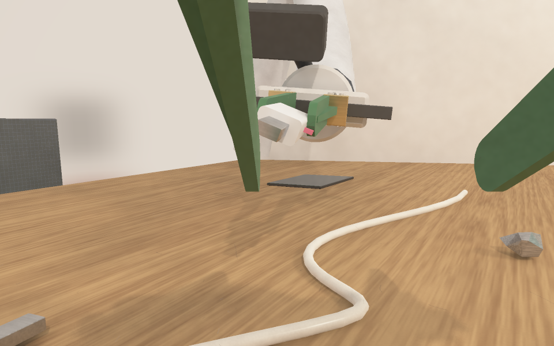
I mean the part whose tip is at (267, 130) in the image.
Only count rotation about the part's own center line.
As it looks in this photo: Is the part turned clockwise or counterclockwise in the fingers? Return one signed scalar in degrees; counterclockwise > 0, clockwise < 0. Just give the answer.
-18
